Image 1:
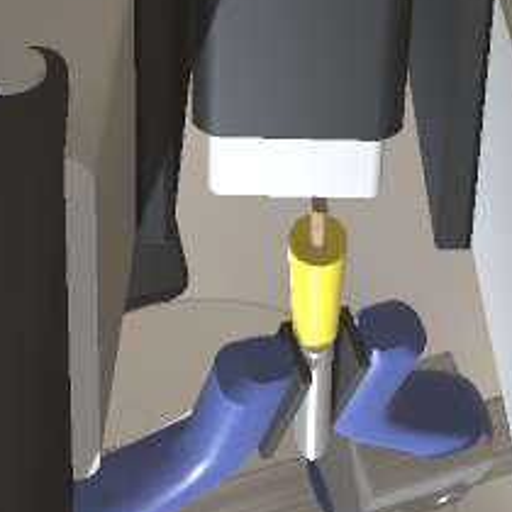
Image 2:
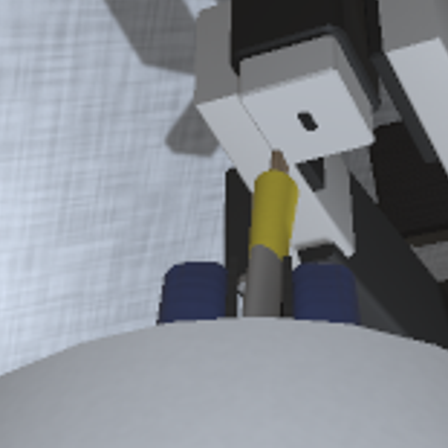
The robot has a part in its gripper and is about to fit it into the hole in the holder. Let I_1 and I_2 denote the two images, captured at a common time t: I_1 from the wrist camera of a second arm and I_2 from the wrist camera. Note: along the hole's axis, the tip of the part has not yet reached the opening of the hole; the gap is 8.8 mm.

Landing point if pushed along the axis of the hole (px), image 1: [323, 120]
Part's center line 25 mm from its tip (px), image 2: [261, 303]
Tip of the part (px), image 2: [280, 159]

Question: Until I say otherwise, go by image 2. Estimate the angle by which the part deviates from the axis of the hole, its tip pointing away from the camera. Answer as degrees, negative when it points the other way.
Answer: 9

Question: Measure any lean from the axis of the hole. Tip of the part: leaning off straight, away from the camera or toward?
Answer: Away

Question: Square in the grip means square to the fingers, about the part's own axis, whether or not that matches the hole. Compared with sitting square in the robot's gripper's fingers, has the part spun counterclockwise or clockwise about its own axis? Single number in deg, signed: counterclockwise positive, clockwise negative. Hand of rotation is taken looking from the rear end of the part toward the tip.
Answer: 22
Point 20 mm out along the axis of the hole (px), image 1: [286, 316]
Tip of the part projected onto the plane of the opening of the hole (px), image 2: [280, 110]
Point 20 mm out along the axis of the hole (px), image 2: [310, 239]

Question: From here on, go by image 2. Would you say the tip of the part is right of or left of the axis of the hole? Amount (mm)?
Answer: Left, 3.9 mm

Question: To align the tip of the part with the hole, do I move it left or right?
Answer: Right

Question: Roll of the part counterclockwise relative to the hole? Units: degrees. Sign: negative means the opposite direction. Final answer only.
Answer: -1

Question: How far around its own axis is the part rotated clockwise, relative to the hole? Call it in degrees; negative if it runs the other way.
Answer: 1
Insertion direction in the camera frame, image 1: [0.04, -0.90, -0.44]
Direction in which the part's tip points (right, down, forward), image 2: [0.09, -0.57, 0.82]

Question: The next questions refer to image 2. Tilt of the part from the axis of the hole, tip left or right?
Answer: Right

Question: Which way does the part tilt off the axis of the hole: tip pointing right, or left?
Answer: Right
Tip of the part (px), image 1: [319, 198]
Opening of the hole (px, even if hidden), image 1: [293, 141]

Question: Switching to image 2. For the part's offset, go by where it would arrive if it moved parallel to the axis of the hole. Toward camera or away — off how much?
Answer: 2.4 mm toward the camera.
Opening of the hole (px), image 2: [307, 121]
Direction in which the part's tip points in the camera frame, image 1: [0.01, -0.80, -0.59]
